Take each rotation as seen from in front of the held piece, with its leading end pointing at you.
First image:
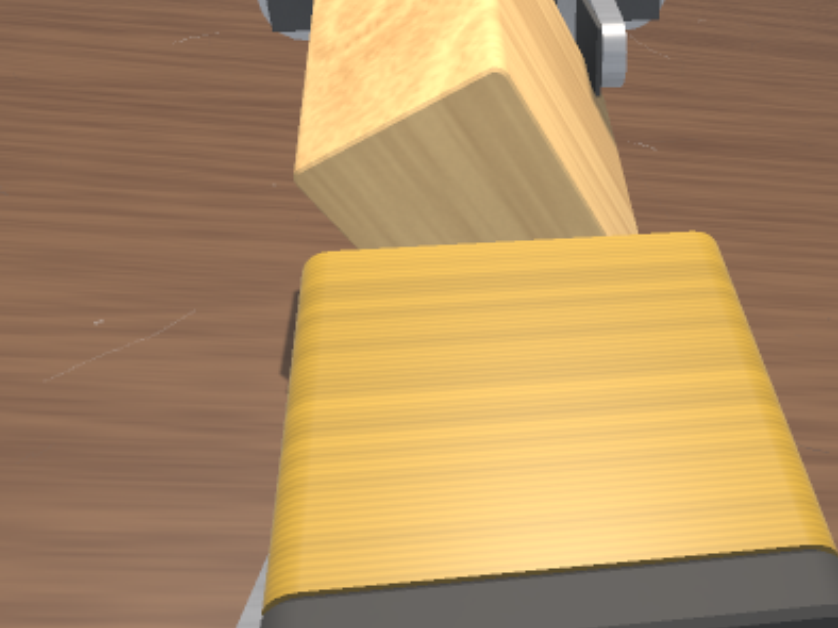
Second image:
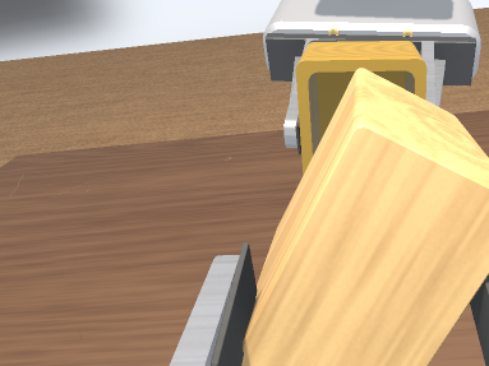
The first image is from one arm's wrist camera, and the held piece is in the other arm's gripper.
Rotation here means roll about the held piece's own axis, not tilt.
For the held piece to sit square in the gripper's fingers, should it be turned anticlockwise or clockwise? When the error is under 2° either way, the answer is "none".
clockwise
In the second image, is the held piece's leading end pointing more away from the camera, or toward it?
away
